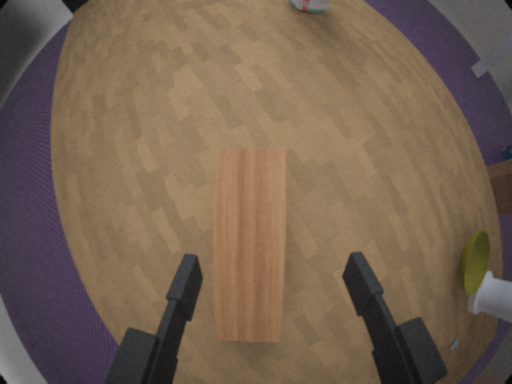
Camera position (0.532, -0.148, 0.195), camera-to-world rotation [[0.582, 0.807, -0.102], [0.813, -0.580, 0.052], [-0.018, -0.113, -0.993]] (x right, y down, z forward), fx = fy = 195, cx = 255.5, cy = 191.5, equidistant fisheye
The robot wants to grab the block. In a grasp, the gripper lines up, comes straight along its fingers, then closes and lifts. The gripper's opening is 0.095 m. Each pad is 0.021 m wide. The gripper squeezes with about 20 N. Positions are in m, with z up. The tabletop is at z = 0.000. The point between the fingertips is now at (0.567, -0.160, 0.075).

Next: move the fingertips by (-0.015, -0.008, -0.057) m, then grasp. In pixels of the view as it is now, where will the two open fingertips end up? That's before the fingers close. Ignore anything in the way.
(202, 242) and (305, 243)

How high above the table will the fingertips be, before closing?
0.018 m

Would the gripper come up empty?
No

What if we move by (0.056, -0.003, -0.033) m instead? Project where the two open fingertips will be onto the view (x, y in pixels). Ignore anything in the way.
(250, 310) and (356, 301)

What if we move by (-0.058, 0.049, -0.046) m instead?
(223, 167) and (328, 168)
